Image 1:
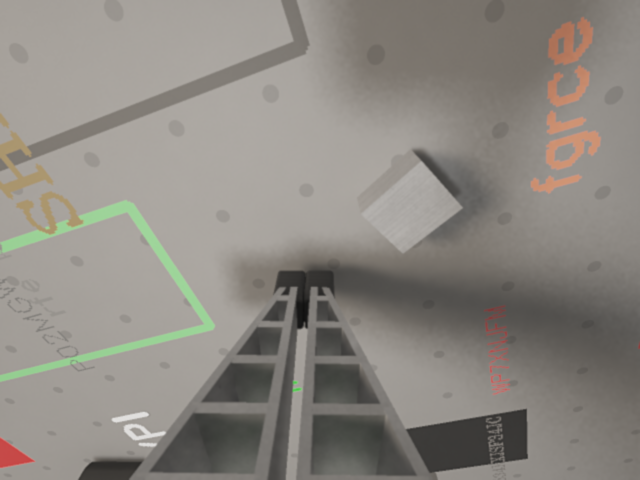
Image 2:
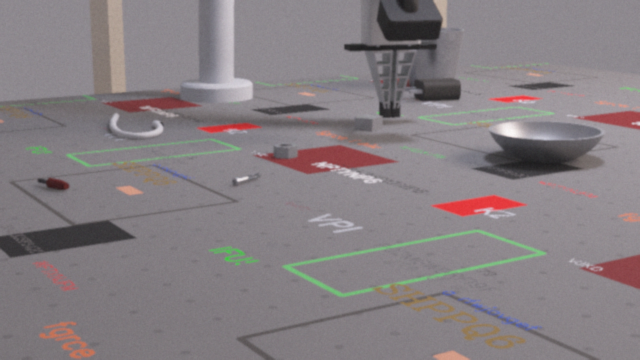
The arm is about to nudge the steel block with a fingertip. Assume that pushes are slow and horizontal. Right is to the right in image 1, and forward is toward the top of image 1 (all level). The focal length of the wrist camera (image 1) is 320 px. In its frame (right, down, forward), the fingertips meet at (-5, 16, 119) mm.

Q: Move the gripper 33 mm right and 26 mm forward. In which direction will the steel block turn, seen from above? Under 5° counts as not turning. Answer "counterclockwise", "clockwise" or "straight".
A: counterclockwise

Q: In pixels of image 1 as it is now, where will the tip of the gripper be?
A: (403, 223)

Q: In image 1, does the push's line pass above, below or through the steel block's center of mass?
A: Below it
